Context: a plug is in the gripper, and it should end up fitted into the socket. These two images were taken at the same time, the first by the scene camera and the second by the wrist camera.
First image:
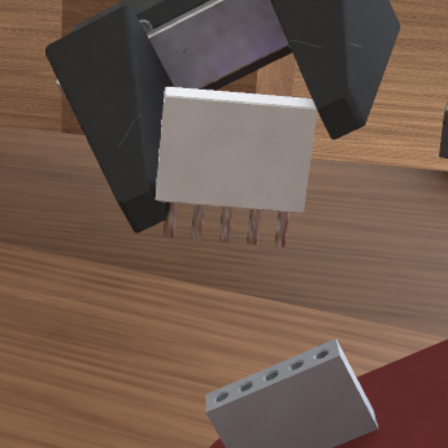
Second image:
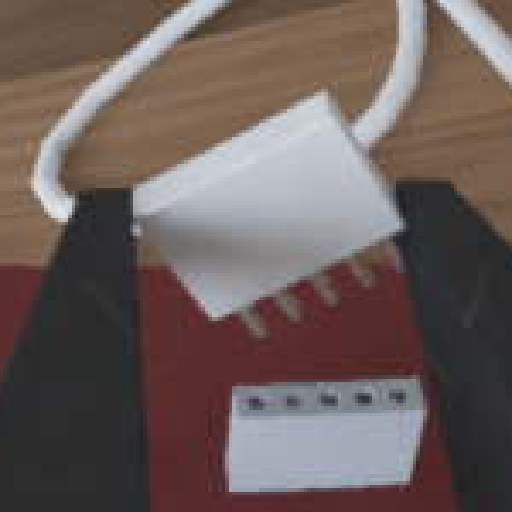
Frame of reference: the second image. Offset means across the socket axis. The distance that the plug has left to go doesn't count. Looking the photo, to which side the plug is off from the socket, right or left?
Left
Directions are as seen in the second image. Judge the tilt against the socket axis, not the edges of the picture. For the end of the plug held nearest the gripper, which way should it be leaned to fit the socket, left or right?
right
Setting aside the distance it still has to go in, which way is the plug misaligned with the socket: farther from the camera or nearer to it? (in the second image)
Nearer
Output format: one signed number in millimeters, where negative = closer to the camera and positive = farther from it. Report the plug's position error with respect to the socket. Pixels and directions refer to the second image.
-7
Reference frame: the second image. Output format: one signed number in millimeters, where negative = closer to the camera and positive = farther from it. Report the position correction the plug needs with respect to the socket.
7
